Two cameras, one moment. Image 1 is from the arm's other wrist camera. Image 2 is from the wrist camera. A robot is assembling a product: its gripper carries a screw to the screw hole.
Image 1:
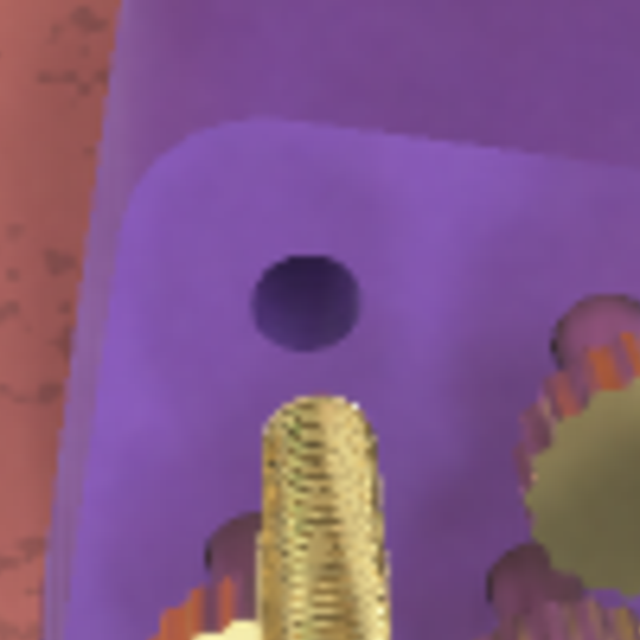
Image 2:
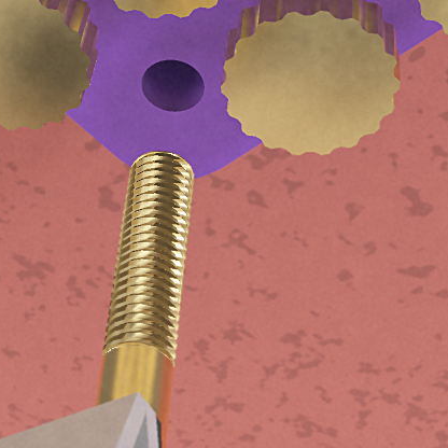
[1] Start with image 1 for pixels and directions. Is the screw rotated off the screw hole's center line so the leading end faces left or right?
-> right

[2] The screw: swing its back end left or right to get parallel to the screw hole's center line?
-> right

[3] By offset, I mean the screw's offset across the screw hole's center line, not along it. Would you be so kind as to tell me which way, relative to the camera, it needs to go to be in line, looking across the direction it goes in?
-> Toward the camera

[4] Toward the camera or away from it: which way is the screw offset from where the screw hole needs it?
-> Away

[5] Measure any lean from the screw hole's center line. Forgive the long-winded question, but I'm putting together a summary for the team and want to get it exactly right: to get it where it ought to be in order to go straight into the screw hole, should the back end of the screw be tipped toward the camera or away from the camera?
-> Away

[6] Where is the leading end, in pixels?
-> (319, 441)

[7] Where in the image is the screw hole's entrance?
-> (306, 303)

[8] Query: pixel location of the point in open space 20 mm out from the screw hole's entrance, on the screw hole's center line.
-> (327, 448)

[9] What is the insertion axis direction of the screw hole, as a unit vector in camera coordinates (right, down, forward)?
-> [-0.07, -0.57, 0.82]

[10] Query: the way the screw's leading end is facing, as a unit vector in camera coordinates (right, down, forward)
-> [-0.02, -0.55, 0.83]

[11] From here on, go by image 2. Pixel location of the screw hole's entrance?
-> (172, 86)

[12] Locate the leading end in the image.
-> (162, 172)

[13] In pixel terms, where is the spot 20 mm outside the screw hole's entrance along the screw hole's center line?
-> (154, 185)

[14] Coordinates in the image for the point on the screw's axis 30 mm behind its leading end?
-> (136, 371)

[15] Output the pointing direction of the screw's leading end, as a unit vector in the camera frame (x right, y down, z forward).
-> [0.11, -0.77, 0.63]

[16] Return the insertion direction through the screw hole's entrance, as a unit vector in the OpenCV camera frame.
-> [0.14, -0.73, 0.67]

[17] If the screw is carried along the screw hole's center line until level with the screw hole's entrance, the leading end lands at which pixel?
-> (178, 84)

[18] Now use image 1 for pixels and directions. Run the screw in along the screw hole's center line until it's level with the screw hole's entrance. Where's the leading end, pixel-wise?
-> (301, 312)
